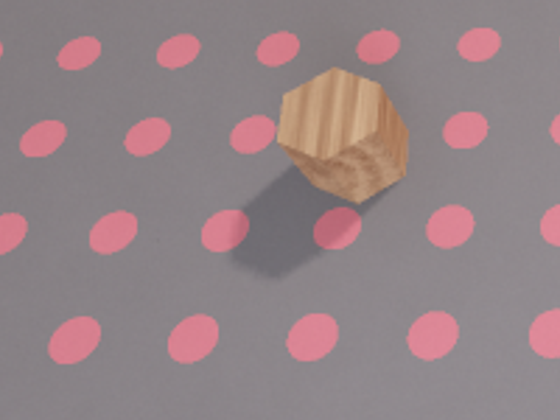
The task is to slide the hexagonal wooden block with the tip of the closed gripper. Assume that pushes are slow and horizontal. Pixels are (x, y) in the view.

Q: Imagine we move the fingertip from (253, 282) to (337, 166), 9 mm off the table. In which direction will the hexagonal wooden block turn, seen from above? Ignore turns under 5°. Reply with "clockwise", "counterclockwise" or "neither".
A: neither
